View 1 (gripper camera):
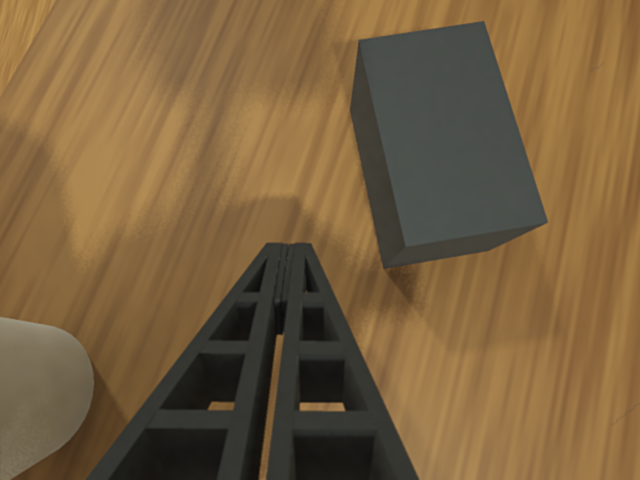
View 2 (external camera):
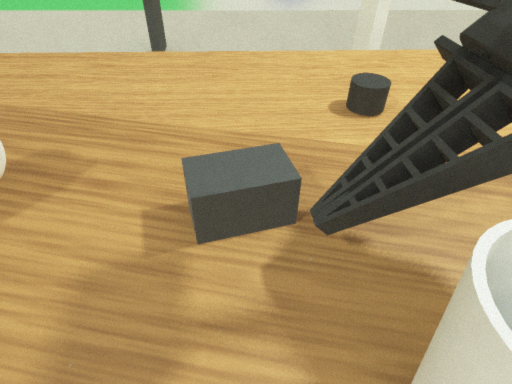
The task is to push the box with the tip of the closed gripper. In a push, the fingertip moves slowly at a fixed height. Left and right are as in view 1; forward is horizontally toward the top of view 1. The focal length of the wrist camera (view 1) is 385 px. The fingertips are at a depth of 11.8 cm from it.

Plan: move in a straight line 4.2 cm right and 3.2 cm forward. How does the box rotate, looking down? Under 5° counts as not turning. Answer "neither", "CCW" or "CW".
CCW

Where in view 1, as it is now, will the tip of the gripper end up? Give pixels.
[419, 163]

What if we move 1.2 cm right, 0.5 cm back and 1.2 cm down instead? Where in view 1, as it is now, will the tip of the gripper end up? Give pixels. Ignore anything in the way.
[326, 281]

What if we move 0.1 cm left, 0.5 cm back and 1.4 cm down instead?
[290, 282]

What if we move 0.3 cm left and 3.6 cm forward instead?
[281, 150]

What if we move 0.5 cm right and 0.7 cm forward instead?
[306, 236]
